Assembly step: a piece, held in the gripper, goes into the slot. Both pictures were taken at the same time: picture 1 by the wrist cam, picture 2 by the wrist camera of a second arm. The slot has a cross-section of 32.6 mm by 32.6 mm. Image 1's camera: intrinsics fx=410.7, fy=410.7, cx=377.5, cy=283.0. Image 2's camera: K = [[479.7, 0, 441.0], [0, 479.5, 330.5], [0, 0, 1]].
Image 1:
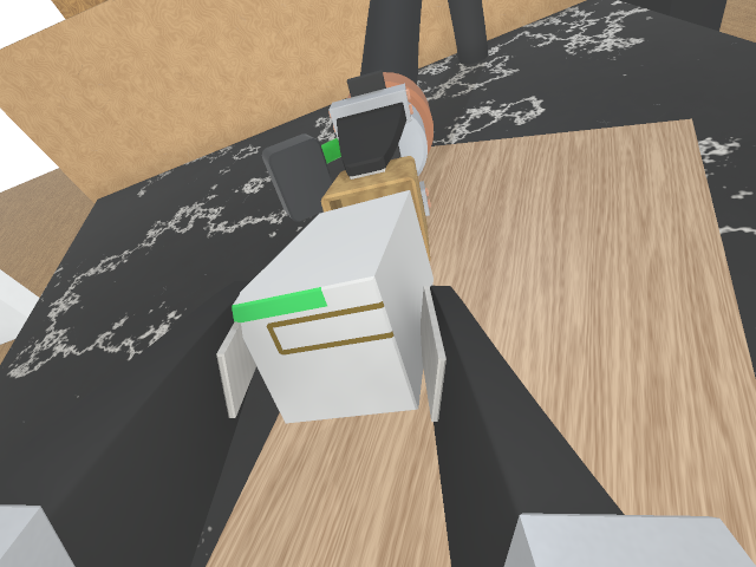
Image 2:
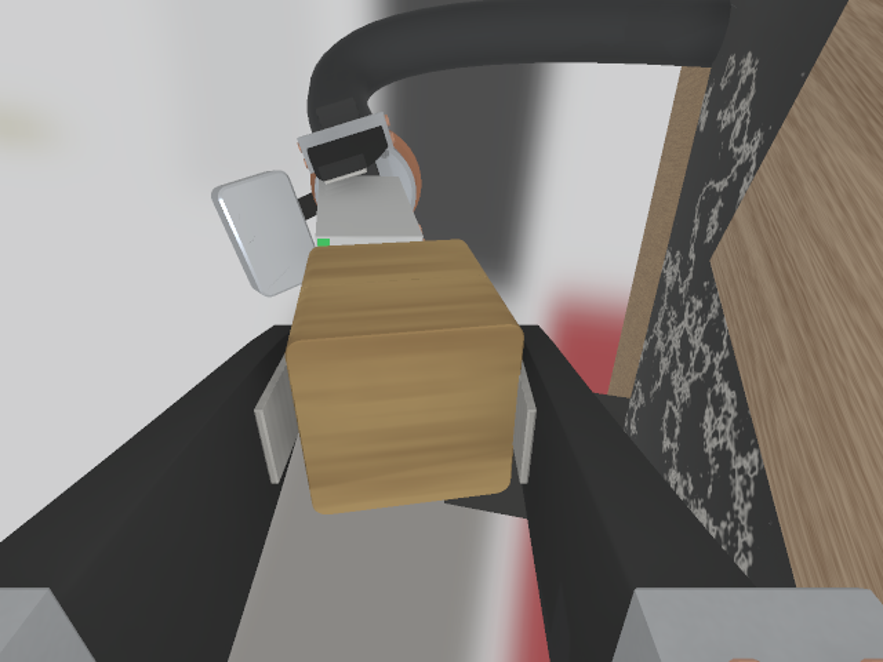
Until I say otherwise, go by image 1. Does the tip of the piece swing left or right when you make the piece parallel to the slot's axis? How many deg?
Left, 5 degrees
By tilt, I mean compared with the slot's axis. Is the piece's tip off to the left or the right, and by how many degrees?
The right, 5°
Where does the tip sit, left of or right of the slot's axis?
Right
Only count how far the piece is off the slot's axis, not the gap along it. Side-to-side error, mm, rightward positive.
1.2 mm
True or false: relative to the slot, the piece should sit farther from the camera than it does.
True
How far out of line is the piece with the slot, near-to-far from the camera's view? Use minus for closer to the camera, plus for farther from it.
-6.2 mm
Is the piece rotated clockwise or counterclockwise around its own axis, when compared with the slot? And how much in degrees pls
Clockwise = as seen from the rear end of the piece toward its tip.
Counterclockwise, 4 degrees
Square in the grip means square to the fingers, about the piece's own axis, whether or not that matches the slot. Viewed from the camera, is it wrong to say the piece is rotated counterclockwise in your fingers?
No
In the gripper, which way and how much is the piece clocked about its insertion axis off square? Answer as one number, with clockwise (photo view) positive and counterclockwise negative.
-18°
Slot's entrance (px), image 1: x=377, y=232
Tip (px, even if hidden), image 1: x=377, y=245
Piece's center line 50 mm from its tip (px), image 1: x=341, y=323
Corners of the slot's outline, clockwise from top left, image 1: x=328, y=202, x=407, y=185, x=423, y=260, x=349, y=274
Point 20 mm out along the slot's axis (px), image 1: x=372, y=251
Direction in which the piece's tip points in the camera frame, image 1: [0.17, -0.44, 0.88]
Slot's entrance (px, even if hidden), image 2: x=393, y=314
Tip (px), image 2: x=370, y=284
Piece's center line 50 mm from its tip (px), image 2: x=362, y=225
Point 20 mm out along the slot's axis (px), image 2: x=388, y=283
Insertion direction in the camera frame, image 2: [0.16, 0.47, -0.87]
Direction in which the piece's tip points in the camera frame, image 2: [0.19, 0.55, -0.81]
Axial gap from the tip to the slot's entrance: 29.1 mm
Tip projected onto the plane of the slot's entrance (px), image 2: x=374, y=328
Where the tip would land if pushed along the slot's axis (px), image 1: x=382, y=218
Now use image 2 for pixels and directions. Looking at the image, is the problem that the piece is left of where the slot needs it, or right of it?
It's left of it.
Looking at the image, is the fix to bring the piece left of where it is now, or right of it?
The fix is to bring it right.
